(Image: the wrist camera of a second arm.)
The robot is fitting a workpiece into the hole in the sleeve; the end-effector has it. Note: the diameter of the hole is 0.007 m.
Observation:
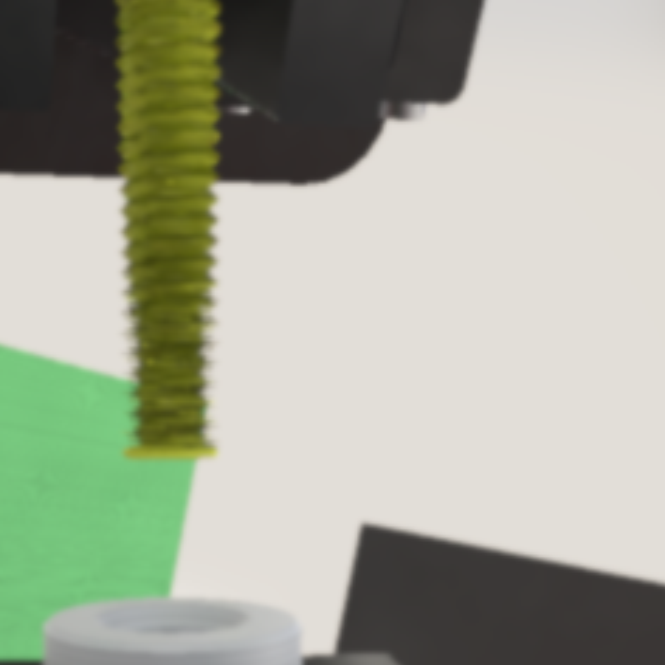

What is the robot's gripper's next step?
It's lined up and straight, so slide it straight in.
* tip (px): x=170, y=457
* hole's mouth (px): x=172, y=617
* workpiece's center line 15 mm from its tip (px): x=169, y=199
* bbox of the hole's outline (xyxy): [115, 607, 229, 628]
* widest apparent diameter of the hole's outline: 114 px
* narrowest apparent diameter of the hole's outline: 21 px
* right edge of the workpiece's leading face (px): x=219, y=456
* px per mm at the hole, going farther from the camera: 3.0
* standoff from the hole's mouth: 10 mm
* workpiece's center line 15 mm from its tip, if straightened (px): x=169, y=199
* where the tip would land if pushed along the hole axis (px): x=172, y=617
